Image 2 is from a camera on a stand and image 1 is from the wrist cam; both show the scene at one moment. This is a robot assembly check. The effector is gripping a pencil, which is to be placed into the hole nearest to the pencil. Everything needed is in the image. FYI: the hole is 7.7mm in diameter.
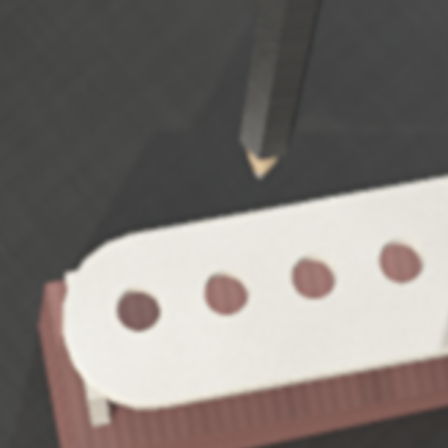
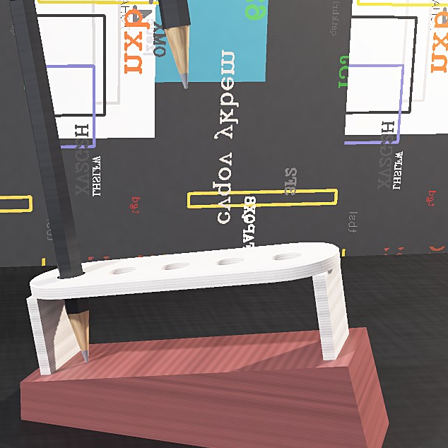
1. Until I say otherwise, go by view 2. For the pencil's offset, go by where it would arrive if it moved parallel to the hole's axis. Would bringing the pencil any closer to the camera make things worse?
Yes

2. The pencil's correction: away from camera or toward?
Away from the camera.

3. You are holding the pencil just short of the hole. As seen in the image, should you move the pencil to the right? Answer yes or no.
Yes
